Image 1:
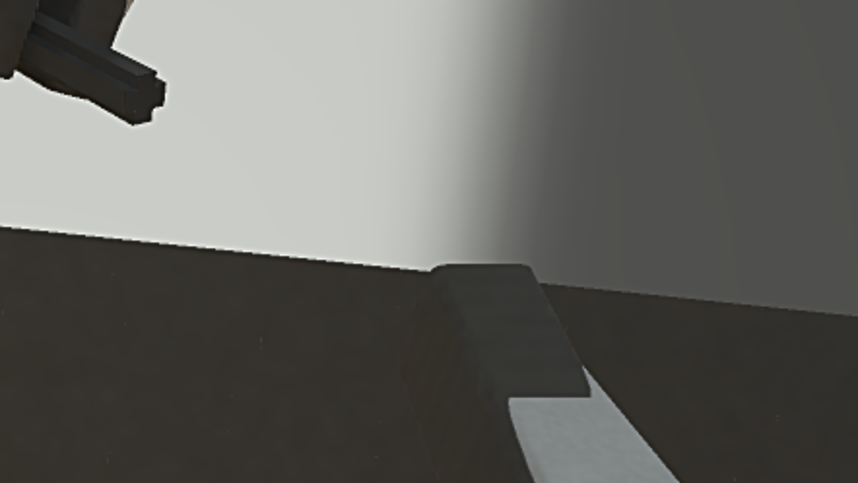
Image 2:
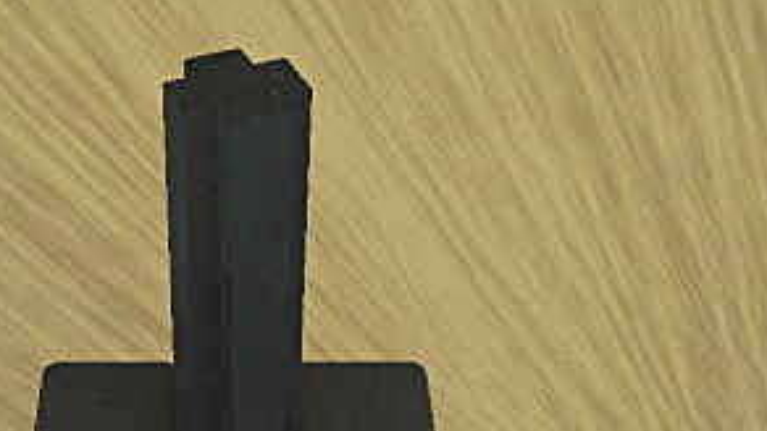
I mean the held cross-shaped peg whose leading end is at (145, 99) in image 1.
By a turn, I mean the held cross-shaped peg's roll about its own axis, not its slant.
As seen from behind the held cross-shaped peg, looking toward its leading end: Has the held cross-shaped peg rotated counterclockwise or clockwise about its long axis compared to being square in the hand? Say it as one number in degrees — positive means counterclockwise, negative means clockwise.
-21.7

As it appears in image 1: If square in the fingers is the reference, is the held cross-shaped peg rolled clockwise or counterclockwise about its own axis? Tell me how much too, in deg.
counterclockwise, 21.7°

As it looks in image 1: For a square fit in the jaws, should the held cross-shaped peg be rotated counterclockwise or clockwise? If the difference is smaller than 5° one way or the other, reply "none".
clockwise
